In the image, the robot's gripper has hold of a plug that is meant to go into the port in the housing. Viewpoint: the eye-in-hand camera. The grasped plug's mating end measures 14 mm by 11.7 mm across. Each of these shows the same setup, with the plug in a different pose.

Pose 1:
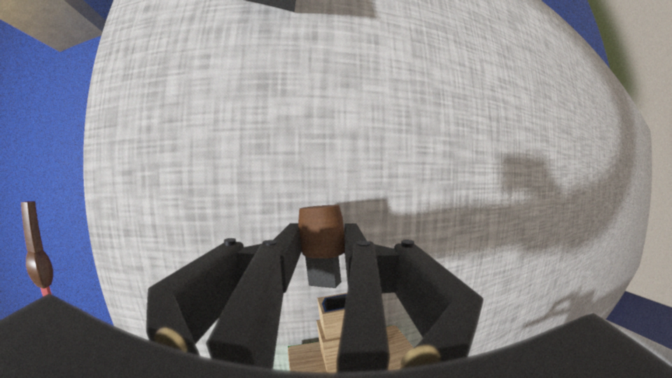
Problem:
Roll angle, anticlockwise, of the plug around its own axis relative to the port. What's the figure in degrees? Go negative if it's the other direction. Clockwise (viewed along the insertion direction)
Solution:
-35.2
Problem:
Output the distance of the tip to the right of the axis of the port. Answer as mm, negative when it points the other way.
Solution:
-4.4
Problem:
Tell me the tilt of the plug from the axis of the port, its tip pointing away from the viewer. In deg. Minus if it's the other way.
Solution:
-4.9

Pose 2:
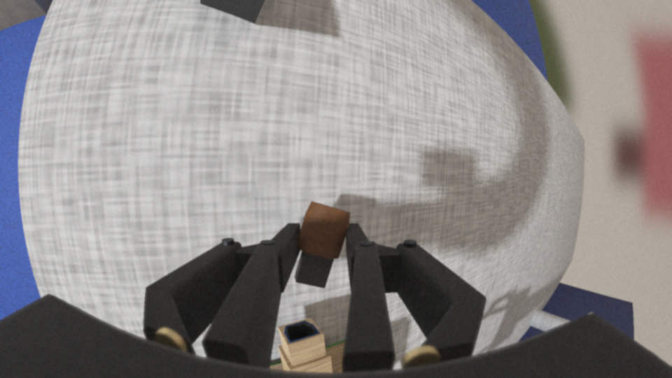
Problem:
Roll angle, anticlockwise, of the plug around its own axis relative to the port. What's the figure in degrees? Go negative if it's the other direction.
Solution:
-14.6
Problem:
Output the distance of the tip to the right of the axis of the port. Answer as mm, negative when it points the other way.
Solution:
7.2
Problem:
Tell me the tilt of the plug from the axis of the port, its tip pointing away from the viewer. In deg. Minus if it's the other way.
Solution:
-7.1

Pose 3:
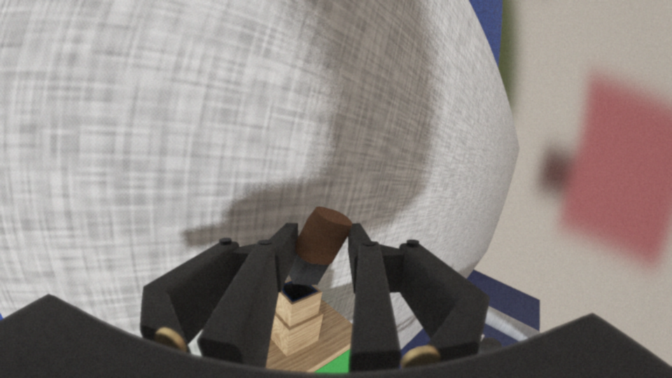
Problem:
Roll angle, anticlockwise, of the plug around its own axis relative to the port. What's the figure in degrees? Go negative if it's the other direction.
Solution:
-14.7
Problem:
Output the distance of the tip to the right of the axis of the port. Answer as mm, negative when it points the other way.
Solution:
1.1
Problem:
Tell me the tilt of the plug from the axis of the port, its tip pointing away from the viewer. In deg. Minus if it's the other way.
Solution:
-0.1

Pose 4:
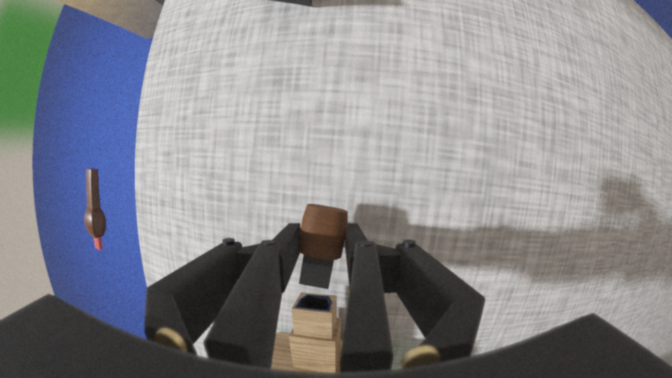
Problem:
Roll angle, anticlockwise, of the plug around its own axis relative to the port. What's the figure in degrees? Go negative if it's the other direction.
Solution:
8.2
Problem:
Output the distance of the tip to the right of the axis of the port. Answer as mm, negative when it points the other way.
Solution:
0.1
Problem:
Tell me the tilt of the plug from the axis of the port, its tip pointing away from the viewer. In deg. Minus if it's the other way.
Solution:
-2.6

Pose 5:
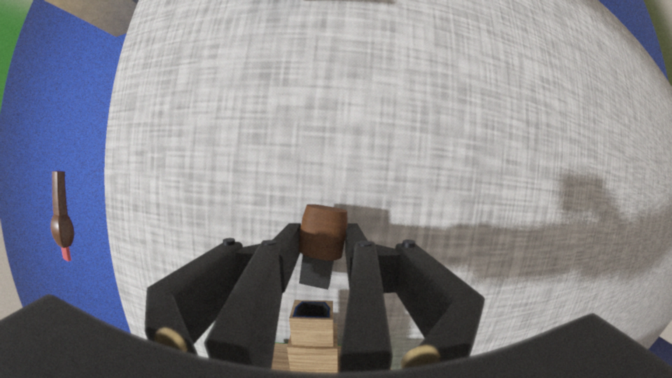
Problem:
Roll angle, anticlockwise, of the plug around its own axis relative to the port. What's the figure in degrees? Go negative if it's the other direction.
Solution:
-7.0
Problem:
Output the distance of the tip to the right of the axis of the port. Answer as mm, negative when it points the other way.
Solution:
2.1
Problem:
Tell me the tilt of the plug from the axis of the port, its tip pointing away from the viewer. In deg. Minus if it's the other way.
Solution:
-1.2

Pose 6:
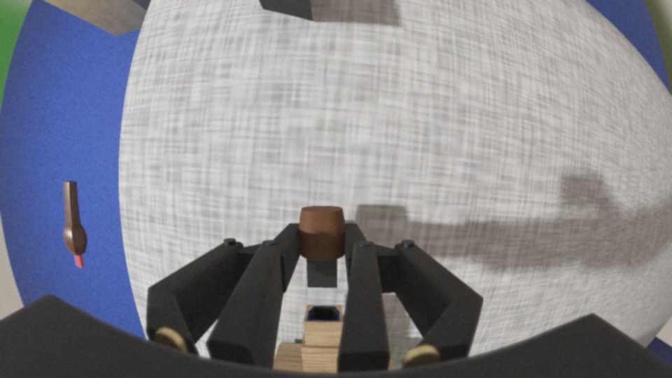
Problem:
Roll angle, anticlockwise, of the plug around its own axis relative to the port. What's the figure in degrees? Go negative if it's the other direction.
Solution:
0.0
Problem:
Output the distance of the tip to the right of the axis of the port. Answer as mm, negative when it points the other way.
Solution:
0.0
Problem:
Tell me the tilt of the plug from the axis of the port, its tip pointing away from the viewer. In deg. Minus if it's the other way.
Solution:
0.0

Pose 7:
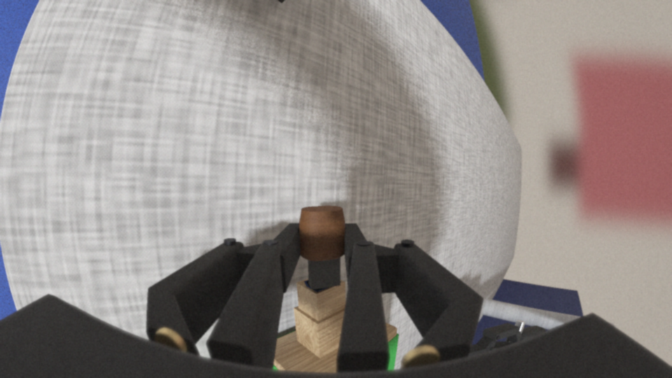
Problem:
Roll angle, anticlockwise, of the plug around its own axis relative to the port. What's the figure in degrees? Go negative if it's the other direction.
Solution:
-25.5
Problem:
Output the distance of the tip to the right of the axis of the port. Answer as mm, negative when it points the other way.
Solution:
1.2
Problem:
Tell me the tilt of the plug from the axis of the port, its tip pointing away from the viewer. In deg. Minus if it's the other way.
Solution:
1.2

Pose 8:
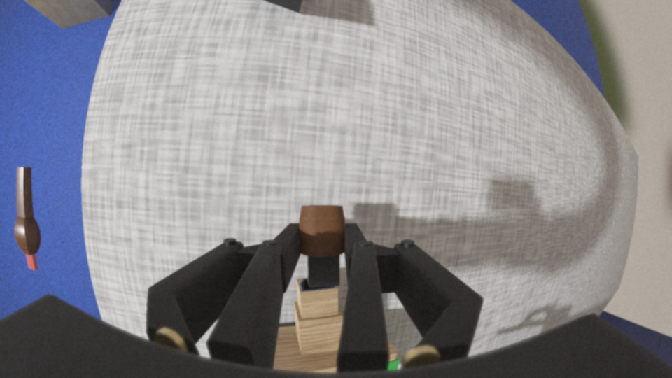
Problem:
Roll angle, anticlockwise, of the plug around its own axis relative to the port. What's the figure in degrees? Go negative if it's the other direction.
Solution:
-3.5
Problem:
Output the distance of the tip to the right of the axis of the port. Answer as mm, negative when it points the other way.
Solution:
3.3
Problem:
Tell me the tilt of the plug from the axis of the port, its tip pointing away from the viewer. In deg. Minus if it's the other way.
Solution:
-6.6
